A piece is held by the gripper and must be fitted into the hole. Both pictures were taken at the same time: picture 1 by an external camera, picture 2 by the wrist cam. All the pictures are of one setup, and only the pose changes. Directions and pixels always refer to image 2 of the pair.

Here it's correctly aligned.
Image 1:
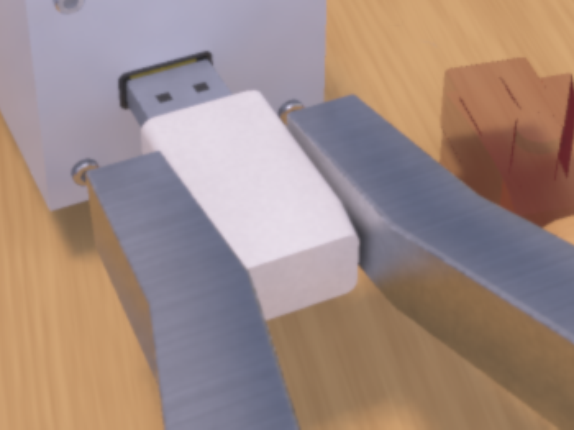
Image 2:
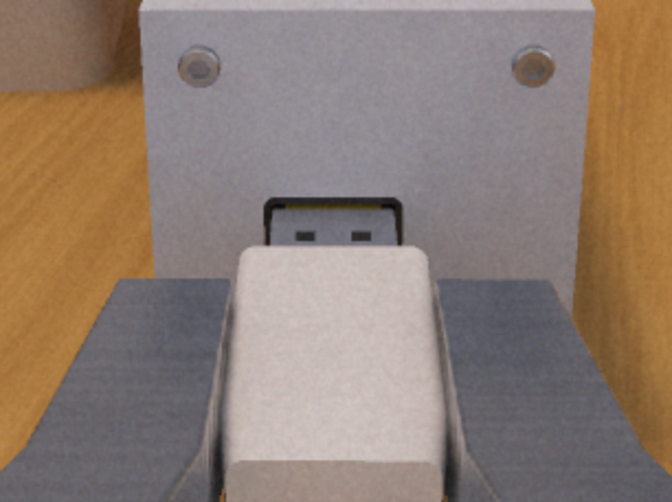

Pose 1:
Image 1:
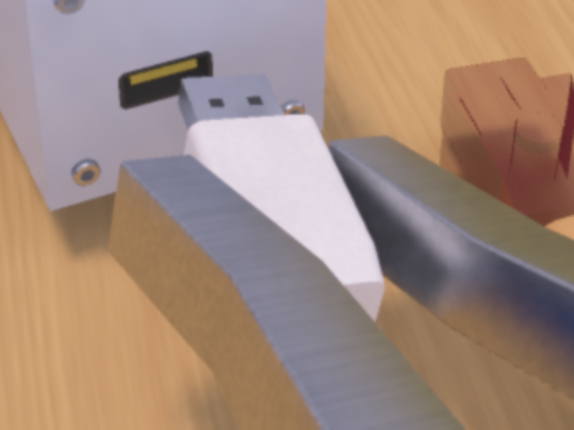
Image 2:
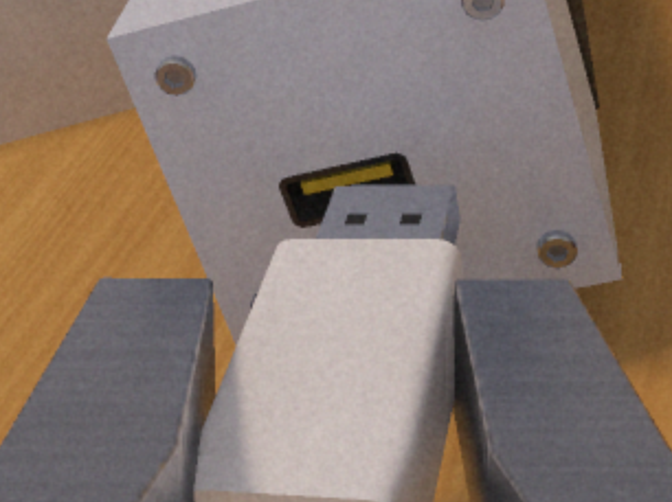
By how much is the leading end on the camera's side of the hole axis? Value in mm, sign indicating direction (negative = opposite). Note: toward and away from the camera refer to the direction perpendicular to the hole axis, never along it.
+3.1
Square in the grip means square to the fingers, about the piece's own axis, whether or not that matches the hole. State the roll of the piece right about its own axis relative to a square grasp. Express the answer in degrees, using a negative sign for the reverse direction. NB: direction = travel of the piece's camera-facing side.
-10
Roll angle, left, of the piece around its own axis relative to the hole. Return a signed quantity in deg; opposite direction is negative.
-9
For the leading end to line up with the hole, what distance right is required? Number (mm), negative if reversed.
-5.0
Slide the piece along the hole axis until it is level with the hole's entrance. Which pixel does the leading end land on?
(400, 172)
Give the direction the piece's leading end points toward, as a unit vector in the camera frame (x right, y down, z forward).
[0.24, -0.50, 0.83]

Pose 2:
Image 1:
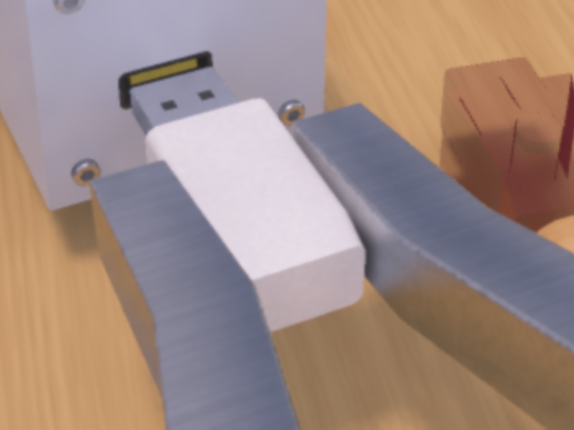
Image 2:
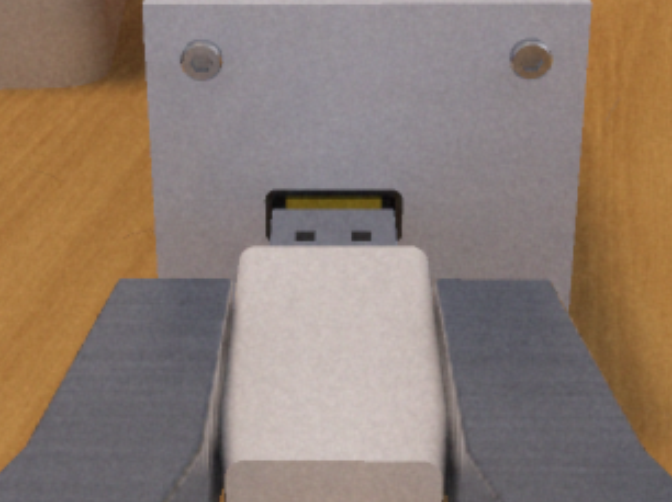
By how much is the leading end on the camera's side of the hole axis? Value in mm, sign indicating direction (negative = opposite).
+0.1
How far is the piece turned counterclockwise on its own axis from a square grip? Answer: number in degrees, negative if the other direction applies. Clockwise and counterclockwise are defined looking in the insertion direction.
0
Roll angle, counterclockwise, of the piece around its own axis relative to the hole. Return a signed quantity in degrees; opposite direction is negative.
0
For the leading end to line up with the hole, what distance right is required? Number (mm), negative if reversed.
+0.1
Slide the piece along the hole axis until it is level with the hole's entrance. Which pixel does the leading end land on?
(333, 215)
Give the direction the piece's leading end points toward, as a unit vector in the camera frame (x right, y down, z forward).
[0.02, -0.38, 0.93]

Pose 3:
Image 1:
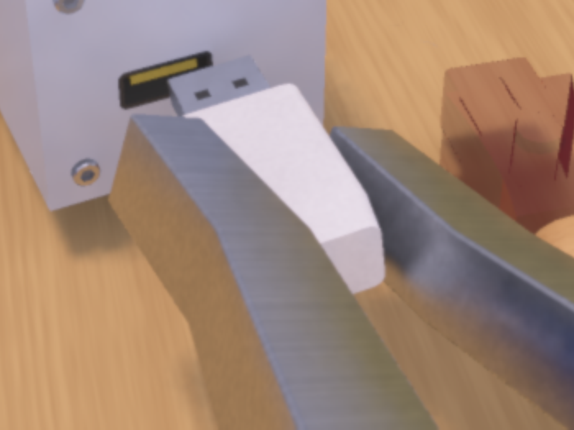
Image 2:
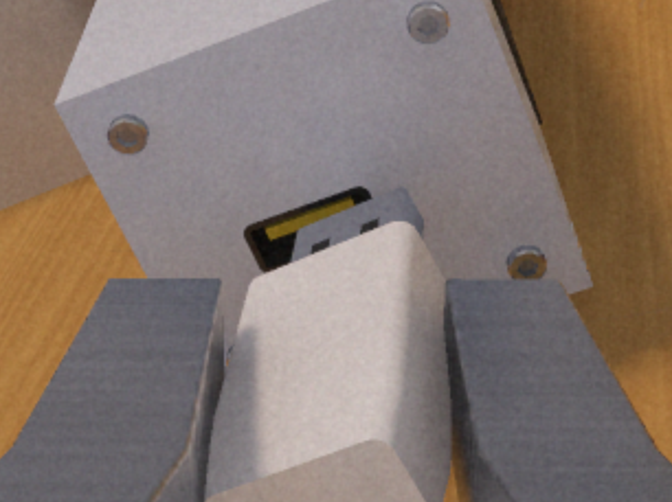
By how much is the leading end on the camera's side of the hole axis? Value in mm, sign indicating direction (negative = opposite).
+2.5
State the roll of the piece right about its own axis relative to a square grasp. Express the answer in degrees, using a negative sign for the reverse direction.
-28
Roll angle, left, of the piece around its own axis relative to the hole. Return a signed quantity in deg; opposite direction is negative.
+6
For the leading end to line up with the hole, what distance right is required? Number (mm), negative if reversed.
-4.7
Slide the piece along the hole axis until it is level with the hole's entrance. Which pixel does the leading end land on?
(359, 208)
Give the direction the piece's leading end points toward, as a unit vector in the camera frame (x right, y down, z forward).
[0.11, -0.39, 0.91]
